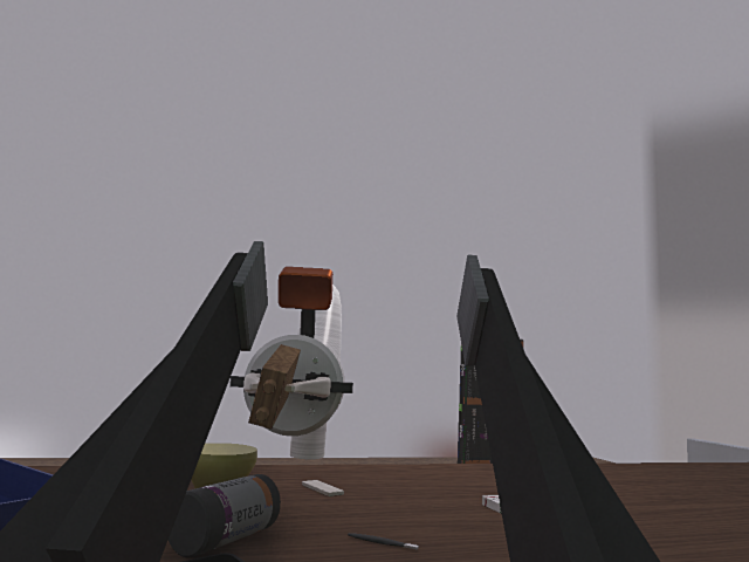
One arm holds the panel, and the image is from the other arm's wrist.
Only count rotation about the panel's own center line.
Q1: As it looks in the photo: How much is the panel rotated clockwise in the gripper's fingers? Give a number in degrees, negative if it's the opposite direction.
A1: 12.2

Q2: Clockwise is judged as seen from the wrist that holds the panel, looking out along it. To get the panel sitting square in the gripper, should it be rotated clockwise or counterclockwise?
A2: clockwise

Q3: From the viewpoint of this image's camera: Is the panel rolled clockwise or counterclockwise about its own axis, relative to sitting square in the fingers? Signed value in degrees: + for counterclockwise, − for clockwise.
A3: -12.2
